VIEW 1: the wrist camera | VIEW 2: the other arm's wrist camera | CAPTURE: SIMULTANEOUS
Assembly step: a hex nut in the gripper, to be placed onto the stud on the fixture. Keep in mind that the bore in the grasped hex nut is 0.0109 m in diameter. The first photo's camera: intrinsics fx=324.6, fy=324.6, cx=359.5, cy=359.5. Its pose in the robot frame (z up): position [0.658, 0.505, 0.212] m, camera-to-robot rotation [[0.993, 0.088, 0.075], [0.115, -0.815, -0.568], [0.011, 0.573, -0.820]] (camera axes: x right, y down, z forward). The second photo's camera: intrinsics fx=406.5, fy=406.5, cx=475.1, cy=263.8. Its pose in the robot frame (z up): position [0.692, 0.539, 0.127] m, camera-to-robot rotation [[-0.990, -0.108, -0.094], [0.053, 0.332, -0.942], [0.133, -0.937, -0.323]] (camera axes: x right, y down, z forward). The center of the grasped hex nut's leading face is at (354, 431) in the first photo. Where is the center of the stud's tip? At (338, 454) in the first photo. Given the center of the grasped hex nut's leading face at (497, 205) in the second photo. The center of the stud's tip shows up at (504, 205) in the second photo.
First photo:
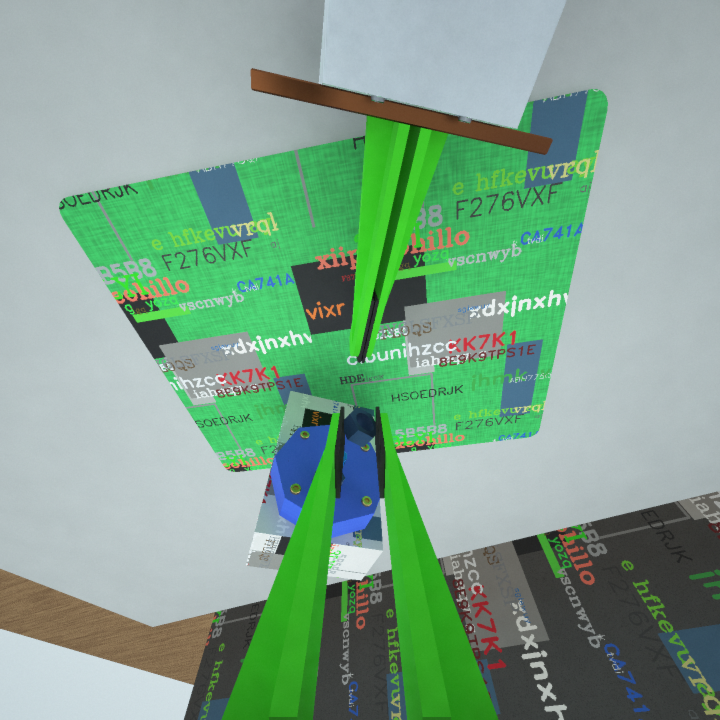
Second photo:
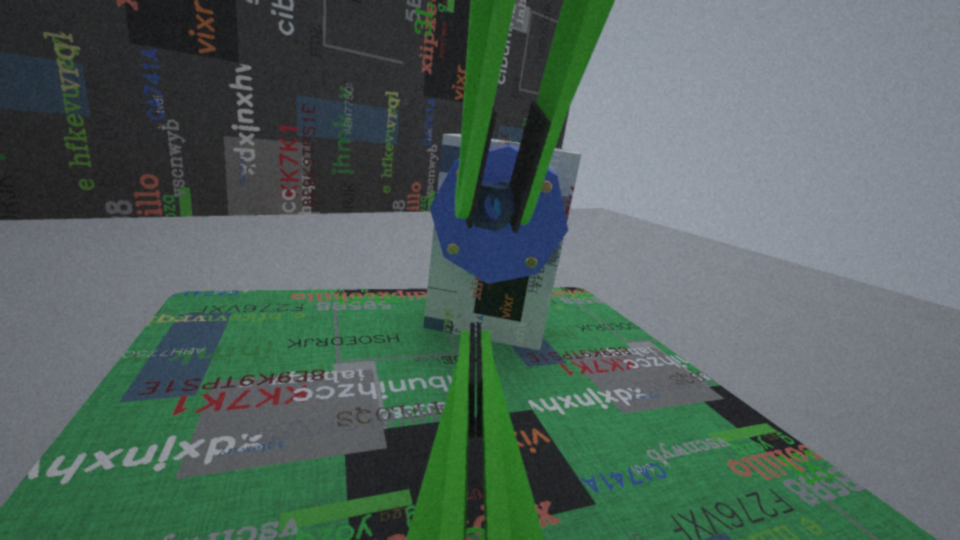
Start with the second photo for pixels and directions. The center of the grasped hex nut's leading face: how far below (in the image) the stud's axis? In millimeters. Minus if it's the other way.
-4
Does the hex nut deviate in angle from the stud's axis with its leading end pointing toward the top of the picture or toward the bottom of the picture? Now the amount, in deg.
1° down
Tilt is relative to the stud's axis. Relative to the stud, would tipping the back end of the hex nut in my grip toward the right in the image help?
Yes
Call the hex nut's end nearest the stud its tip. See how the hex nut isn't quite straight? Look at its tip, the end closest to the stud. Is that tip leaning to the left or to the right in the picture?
Right
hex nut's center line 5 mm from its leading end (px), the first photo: (360, 425)
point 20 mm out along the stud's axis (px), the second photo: (500, 213)
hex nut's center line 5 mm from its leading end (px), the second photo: (491, 207)
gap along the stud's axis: 24 mm
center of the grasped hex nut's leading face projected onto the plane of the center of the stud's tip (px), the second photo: (501, 196)
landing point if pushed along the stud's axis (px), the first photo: (341, 461)
